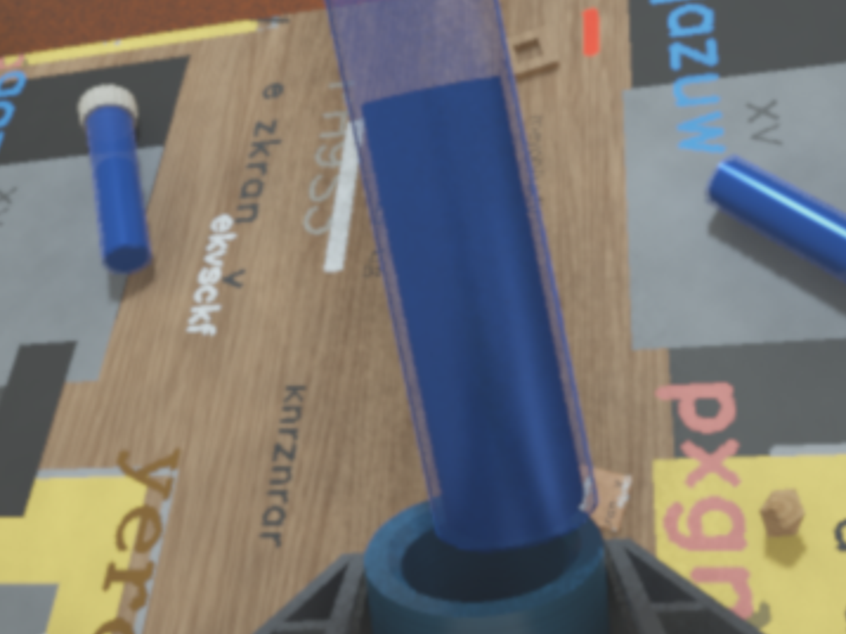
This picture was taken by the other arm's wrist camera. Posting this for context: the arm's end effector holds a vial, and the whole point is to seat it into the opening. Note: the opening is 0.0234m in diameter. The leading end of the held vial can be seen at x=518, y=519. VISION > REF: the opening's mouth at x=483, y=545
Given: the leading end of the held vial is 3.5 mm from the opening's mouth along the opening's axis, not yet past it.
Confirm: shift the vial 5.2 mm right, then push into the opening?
No. That move goes the wrong way. Tilt the vial's tail end 6 degrees right and 9 degrees toward the camera, pivoting on its tip. Move the vial 5.2 mm left. Then slide it straight in.
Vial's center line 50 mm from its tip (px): x=445, y=163
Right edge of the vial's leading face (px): x=591, y=505
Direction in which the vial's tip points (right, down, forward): [0.20, 0.98, 0.05]
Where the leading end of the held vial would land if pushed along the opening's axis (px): x=520, y=542
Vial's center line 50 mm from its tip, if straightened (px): x=485, y=162
